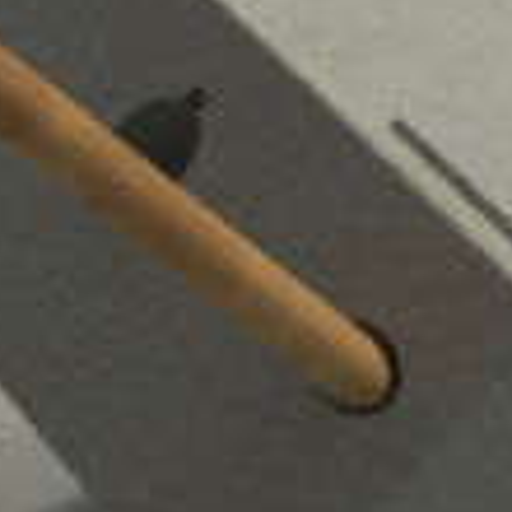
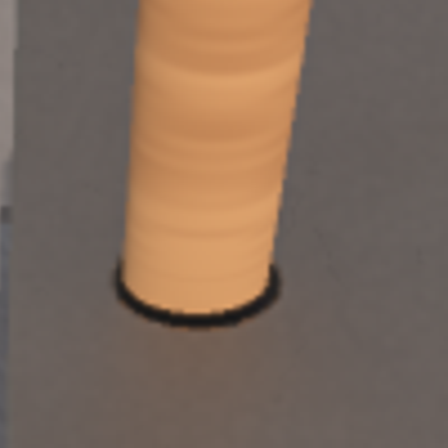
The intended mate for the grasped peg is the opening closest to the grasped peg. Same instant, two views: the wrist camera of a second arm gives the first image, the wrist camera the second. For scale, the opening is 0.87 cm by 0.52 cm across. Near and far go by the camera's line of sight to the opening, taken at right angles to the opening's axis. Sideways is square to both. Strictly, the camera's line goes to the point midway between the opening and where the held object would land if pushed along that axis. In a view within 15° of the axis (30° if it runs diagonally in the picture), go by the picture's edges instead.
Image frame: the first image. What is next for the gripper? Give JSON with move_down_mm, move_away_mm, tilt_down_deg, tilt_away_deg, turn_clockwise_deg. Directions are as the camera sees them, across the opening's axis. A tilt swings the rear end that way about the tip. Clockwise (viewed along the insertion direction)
{"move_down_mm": -0.2, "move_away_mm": 0.1, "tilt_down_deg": 0, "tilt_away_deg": 0, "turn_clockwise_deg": 0}
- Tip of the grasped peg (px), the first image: (350, 367)
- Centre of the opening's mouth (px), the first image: (353, 365)
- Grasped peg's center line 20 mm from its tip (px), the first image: (155, 214)
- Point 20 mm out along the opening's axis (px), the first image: (158, 212)
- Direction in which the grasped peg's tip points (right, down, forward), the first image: [0.57, 0.48, 0.67]
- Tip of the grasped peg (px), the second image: (195, 275)
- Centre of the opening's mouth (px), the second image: (196, 279)
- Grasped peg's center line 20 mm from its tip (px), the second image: (210, 135)
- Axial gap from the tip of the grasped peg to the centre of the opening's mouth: 0.2 mm
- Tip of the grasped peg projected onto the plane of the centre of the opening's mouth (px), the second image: (195, 276)
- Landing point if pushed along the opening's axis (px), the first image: (352, 368)
